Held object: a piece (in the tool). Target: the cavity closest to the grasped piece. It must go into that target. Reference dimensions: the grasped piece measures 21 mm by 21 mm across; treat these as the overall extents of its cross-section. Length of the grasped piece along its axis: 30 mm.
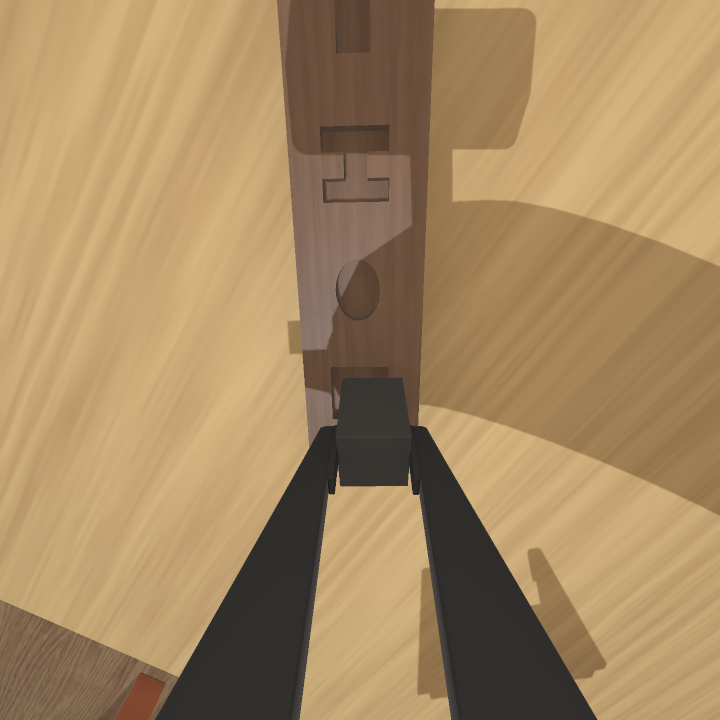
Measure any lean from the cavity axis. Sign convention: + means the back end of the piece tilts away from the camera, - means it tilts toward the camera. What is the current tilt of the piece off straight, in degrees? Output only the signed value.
+13
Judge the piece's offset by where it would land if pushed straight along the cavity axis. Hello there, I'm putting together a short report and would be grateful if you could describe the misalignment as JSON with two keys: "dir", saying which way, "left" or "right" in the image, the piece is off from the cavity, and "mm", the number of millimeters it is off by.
{"dir": "right", "mm": 4.8}
